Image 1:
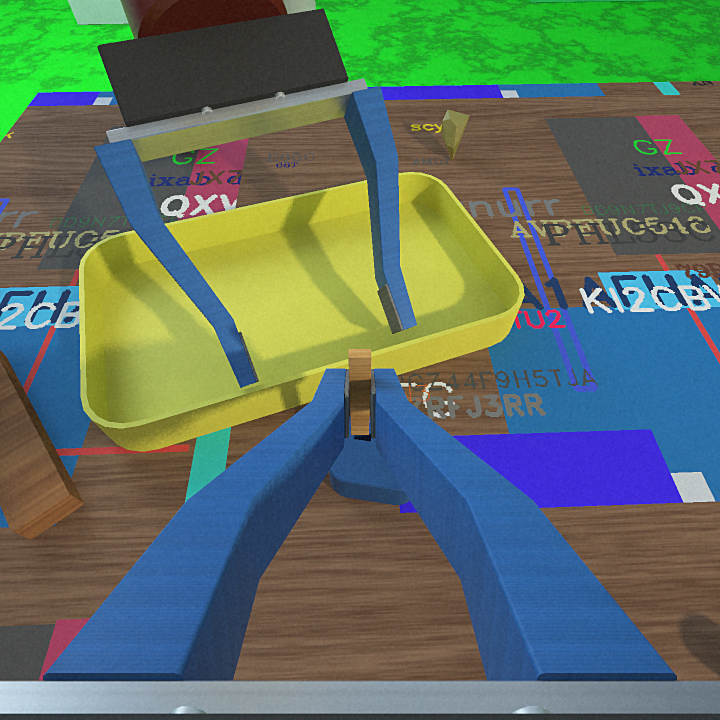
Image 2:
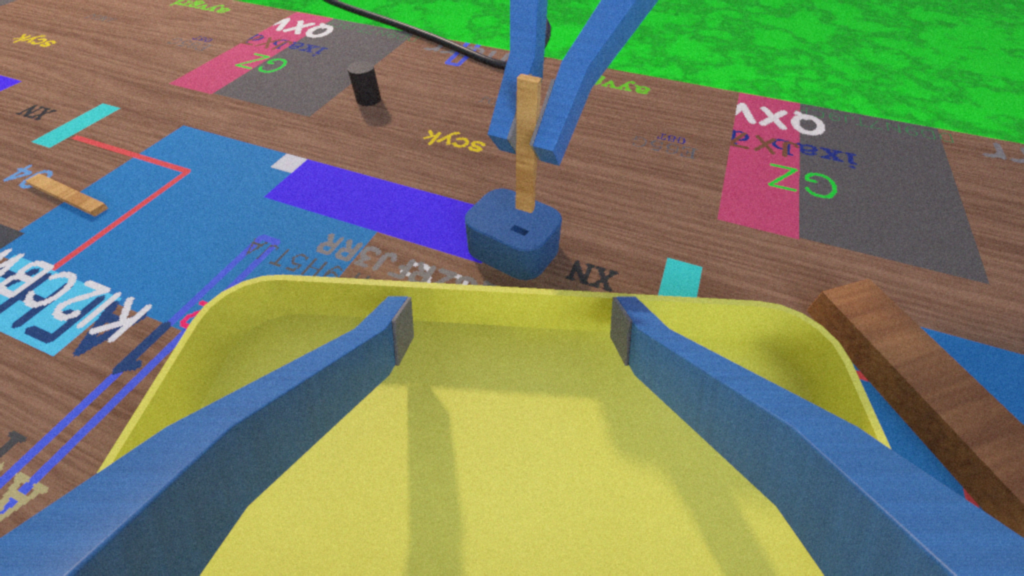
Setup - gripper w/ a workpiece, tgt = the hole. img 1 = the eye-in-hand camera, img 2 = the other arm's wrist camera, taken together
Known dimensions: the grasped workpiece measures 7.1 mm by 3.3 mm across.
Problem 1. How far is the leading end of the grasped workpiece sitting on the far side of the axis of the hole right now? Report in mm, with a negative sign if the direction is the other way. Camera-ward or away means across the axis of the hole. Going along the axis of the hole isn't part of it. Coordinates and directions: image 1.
-3
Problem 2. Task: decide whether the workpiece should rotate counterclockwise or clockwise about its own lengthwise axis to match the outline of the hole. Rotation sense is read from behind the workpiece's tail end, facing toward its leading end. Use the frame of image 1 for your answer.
Clockwise
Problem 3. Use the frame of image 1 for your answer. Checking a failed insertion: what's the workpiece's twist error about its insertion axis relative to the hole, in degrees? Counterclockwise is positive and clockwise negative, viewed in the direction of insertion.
9°
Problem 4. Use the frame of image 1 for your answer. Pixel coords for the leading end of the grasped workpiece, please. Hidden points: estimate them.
[359, 431]
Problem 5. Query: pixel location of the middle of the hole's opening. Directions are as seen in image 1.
[362, 436]
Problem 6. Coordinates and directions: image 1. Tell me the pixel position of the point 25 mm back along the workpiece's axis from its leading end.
[359, 400]
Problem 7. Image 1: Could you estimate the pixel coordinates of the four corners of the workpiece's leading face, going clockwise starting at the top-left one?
[351, 427], [368, 427], [368, 434], [351, 434]
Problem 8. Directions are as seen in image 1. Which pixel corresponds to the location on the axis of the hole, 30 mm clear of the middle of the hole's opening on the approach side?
[363, 401]
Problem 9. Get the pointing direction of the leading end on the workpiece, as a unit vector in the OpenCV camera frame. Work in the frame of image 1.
[0.00, 0.58, 0.82]
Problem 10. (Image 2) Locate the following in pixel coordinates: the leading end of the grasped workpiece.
[525, 208]
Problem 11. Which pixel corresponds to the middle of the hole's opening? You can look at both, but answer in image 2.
[519, 230]
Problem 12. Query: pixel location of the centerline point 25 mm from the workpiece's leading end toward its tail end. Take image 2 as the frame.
[526, 155]
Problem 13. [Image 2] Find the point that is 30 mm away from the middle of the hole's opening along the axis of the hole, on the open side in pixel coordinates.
[520, 171]
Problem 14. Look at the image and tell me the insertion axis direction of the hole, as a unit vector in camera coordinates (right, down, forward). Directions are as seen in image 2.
[0.00, 0.63, 0.78]
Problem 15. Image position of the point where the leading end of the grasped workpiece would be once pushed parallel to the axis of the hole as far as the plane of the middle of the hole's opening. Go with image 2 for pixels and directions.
[524, 227]
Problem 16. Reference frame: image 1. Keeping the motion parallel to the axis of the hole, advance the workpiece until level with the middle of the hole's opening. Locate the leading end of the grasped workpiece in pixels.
[359, 442]
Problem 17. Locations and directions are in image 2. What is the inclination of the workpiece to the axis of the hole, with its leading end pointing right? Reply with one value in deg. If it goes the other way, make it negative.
0
